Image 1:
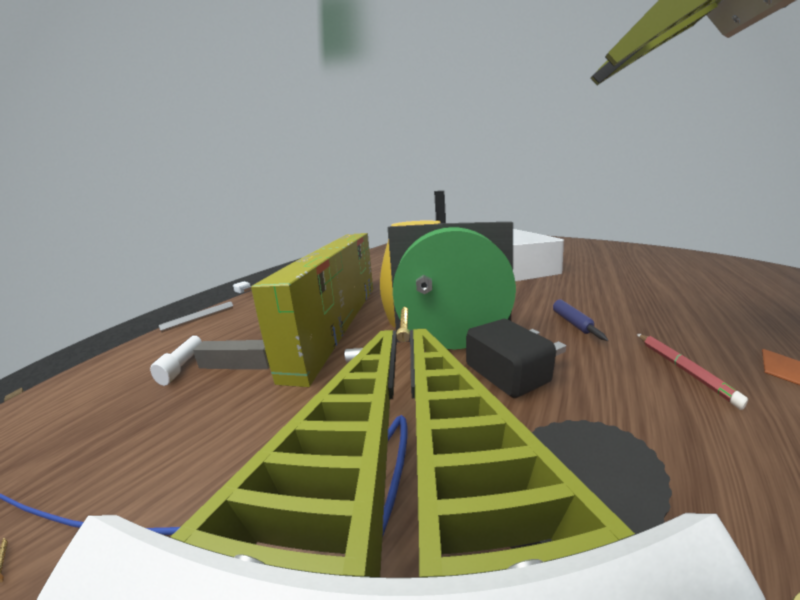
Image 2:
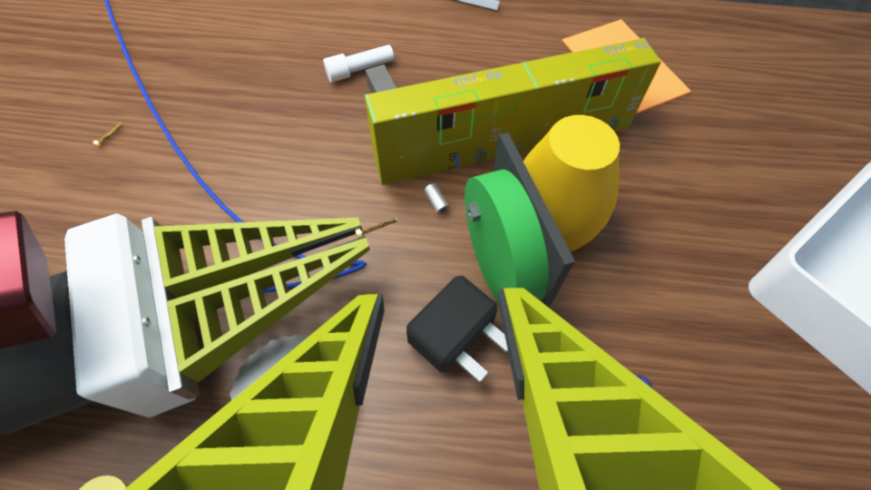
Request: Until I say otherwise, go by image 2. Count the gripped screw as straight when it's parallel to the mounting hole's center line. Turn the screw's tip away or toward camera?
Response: away
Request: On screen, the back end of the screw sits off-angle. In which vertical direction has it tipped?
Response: Down
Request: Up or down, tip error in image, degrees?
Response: Up 5.6°
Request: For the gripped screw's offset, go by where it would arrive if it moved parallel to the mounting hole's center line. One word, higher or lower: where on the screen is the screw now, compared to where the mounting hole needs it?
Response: higher
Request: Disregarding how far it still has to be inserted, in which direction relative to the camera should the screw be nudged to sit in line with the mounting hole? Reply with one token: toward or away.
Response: toward
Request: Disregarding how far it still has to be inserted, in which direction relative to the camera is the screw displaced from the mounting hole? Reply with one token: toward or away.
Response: away
